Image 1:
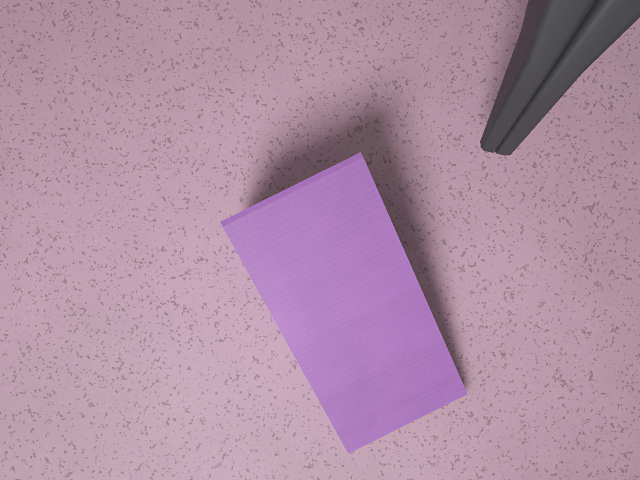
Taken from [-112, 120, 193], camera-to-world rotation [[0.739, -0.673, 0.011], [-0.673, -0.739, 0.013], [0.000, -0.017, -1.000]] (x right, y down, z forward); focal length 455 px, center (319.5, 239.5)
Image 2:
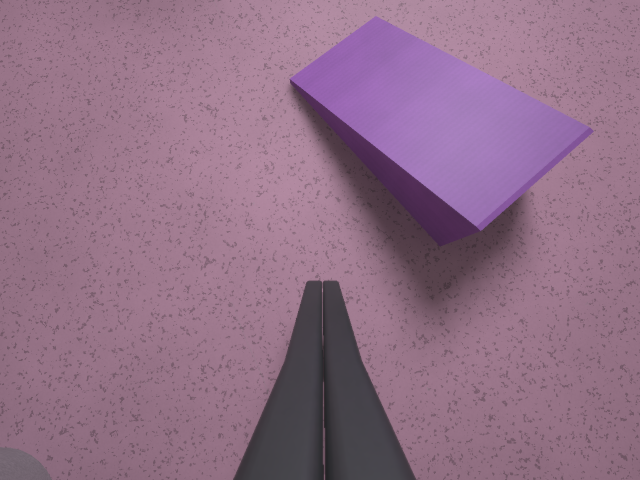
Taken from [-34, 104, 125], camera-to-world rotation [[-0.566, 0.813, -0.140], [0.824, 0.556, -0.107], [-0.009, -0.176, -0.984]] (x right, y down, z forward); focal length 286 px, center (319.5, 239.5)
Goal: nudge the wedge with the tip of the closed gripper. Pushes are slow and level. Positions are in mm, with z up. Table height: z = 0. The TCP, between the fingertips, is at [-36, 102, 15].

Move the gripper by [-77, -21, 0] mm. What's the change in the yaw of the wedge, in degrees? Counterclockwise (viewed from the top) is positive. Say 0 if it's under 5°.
-28

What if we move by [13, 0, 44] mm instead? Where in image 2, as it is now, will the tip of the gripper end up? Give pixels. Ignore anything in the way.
[288, 331]
